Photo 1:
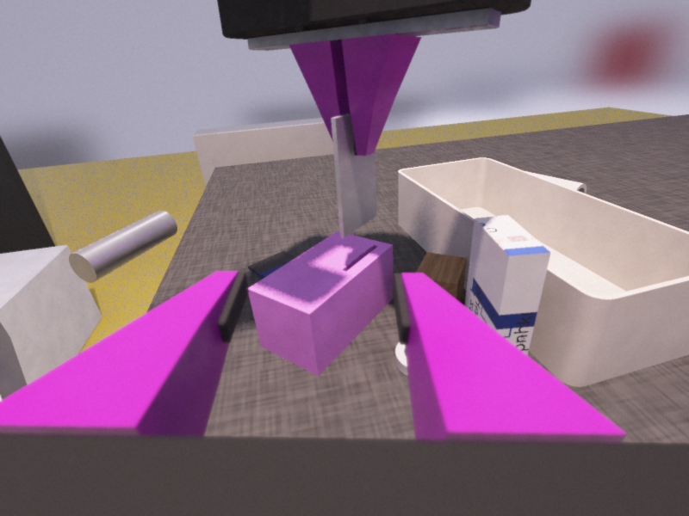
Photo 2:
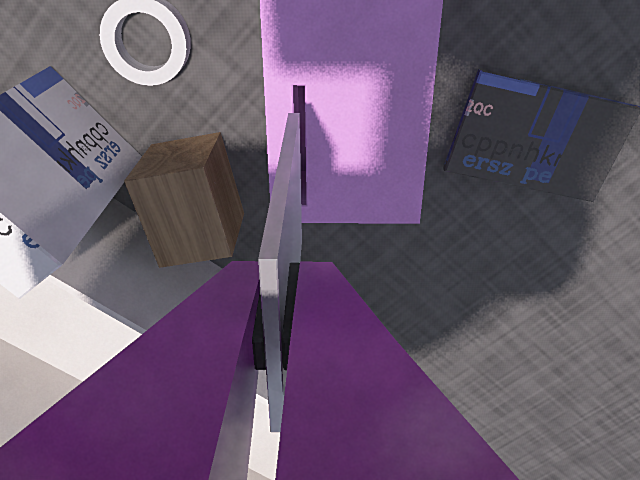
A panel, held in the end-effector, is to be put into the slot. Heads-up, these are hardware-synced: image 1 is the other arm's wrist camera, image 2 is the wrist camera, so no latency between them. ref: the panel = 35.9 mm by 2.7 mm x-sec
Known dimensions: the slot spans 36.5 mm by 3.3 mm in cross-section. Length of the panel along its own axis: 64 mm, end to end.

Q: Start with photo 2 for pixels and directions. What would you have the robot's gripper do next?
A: It's lined up and straight, so guide it straight in.
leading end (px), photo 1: (359, 226)
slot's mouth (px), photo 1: (360, 257)
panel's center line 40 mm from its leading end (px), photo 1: (356, 159)
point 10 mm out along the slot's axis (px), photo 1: (360, 243)
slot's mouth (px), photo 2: (300, 148)
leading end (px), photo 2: (295, 180)
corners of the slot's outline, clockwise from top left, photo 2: (292, 85), (304, 85), (306, 205), (295, 205)
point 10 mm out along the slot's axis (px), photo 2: (298, 162)
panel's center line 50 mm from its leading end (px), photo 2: (280, 300)
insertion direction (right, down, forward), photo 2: [0.02, -0.51, 0.86]
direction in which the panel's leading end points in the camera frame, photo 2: [0.02, -0.52, 0.86]
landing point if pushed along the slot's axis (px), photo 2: (299, 149)
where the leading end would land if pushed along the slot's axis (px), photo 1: (361, 257)
